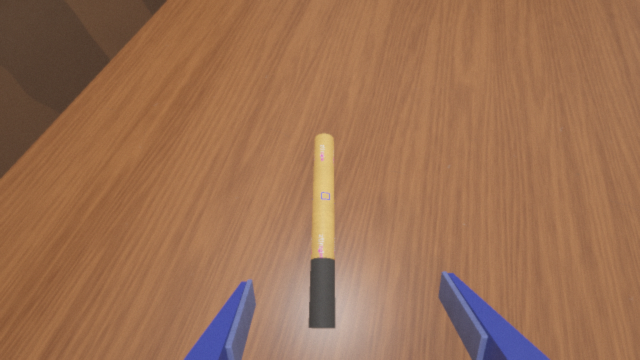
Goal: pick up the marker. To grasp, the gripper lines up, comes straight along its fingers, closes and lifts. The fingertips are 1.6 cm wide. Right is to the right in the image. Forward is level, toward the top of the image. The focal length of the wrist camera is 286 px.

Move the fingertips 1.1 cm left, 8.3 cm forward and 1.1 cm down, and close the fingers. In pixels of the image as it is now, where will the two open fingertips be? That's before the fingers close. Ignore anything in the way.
(255, 162) and (391, 156)

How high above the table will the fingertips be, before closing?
4.0 cm

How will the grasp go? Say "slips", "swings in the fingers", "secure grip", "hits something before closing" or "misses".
misses

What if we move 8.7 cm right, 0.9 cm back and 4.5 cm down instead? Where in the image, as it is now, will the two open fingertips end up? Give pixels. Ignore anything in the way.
(411, 317) and (561, 311)

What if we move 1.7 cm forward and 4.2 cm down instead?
(271, 272) and (412, 266)

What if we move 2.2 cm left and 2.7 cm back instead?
(198, 356) and (401, 348)
